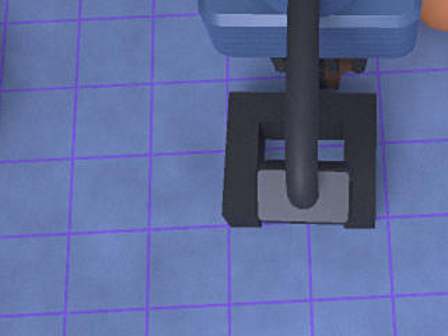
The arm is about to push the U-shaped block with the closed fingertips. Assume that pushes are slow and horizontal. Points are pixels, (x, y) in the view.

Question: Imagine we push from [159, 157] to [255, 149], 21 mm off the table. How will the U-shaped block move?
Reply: It slides along with almost no turn.
